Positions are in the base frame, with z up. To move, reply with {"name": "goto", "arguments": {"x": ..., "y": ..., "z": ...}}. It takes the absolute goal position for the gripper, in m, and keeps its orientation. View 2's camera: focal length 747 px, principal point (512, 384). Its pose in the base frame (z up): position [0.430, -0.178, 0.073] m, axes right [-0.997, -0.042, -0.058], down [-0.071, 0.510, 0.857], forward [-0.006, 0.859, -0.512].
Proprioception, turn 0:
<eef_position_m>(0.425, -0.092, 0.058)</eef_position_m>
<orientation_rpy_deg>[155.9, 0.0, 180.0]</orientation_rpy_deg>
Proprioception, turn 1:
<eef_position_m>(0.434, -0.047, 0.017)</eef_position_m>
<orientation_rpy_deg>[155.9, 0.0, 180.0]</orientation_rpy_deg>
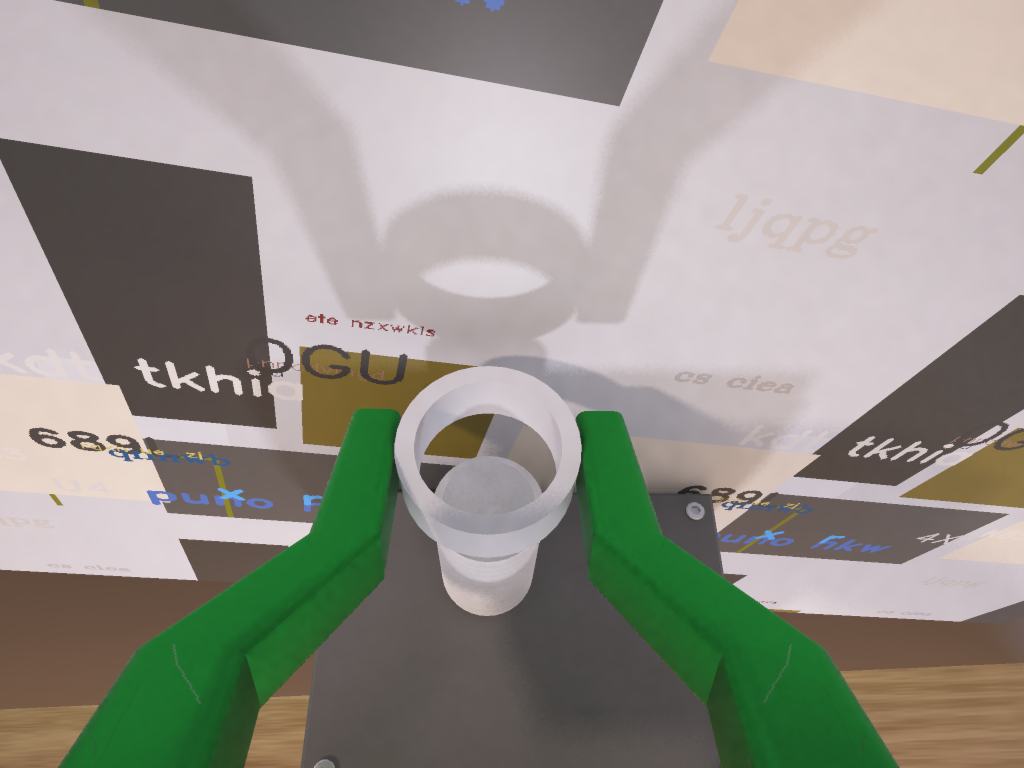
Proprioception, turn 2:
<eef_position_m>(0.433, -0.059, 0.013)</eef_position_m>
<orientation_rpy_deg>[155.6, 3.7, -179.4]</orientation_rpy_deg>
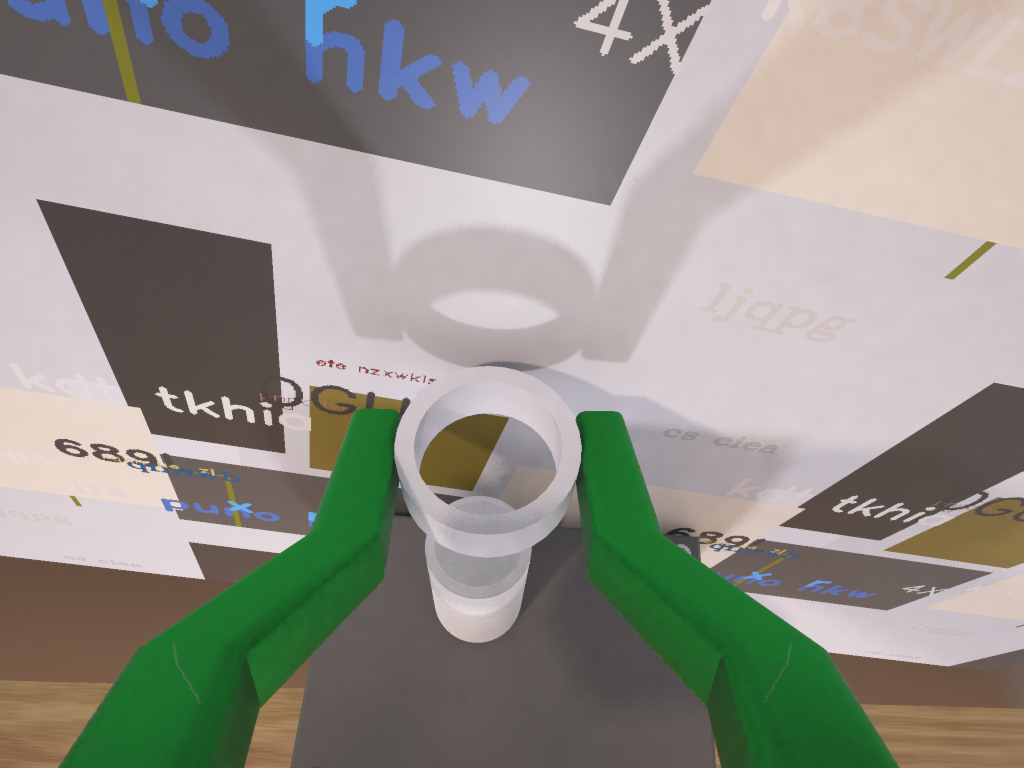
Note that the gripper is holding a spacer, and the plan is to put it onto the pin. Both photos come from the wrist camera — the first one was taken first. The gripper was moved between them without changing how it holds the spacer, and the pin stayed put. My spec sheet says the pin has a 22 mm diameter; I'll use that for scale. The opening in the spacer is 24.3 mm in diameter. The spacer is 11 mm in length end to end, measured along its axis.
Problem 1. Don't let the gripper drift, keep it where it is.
{"name": "goto", "arguments": {"x": 0.433, "y": -0.059, "z": 0.013}}
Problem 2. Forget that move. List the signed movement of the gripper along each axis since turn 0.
(0.008, 0.033, -0.045)
